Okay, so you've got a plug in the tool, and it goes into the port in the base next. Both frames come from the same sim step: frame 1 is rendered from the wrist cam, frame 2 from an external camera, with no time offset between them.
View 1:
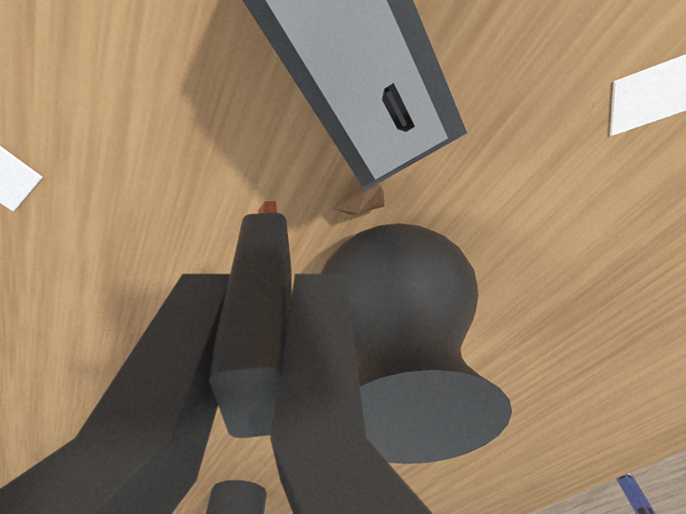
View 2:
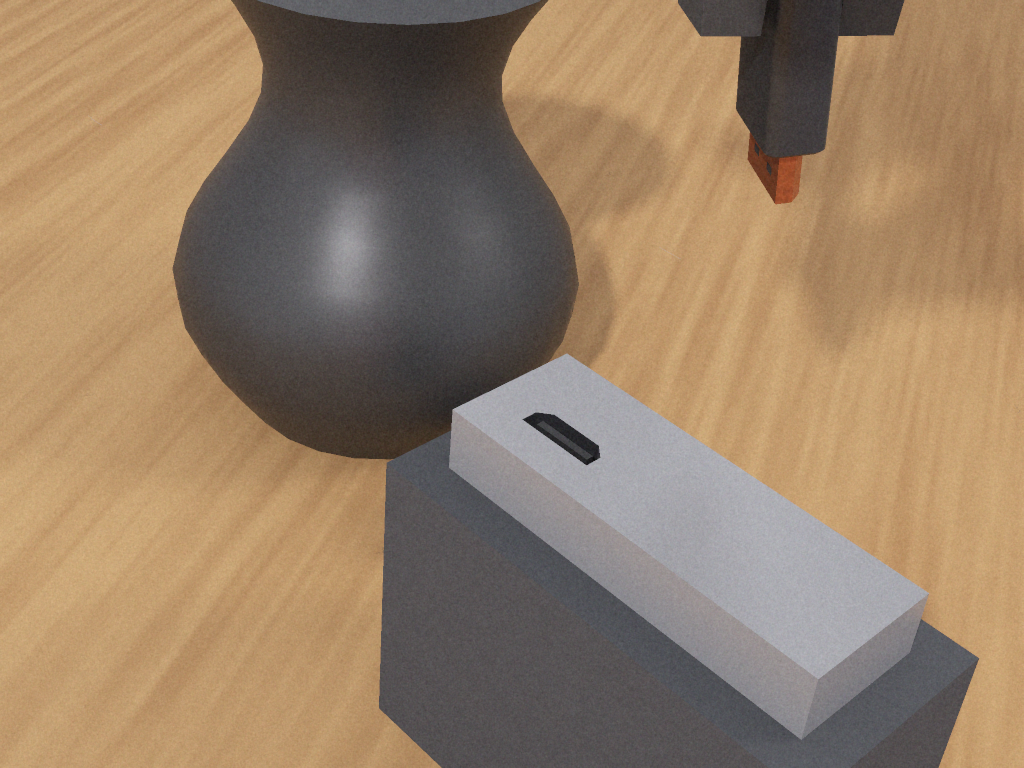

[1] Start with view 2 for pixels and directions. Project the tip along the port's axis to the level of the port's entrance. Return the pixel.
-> x=739, y=355
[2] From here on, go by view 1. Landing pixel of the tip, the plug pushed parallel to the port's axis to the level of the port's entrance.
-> x=285, y=171
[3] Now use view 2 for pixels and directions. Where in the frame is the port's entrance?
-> x=565, y=435
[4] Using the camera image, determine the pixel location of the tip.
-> x=774, y=181
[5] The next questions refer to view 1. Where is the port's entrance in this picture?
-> x=397, y=110
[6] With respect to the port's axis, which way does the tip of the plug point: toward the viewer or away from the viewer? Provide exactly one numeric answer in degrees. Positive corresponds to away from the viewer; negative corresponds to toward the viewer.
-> 1
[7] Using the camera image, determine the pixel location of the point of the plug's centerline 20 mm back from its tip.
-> x=265, y=275
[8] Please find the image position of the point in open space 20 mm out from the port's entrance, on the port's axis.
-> x=407, y=131
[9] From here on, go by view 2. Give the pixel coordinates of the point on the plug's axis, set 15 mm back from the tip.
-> x=782, y=95
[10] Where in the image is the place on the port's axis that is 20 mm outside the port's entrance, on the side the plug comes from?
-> x=577, y=330
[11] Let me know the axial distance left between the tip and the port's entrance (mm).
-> 33.8
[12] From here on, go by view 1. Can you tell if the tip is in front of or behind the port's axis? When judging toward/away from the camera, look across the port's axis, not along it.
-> Behind
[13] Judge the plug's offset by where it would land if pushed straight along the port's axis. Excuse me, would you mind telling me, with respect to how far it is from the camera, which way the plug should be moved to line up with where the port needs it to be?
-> Nearer the camera
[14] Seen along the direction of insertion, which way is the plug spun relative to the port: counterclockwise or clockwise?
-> It's spun clockwise.
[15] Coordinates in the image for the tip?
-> x=270, y=225
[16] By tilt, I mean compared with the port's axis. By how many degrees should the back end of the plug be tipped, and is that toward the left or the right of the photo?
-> 6°, toward the left.
